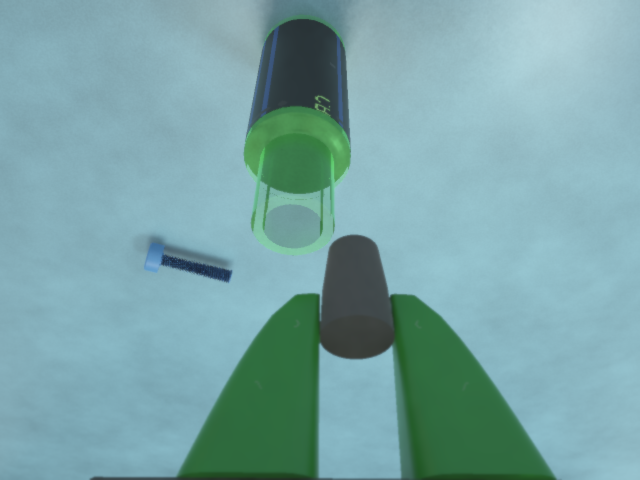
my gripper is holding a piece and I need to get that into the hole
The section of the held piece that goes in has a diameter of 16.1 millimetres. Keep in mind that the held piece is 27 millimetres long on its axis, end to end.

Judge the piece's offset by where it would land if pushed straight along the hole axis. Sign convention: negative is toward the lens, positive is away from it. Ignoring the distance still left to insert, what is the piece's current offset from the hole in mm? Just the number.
0.9
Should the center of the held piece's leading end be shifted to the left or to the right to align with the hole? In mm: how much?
16.2 mm left
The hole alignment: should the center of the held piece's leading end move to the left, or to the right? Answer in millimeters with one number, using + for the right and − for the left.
-16.2
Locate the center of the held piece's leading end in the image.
[353, 252]
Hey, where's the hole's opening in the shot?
[292, 227]
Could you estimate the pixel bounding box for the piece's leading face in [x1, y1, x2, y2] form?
[328, 234, 378, 269]
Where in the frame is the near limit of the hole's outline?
[291, 204]
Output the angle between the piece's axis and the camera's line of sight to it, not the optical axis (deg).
46
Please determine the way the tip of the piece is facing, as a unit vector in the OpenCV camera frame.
[0.01, -0.70, 0.71]
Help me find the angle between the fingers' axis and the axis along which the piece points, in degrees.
6
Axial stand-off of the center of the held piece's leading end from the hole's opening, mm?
8.5 mm
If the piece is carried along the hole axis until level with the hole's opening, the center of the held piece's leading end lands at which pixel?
[352, 230]
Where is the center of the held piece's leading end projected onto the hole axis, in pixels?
[291, 249]
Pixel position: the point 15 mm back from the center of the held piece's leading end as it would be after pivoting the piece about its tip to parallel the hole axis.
[355, 297]
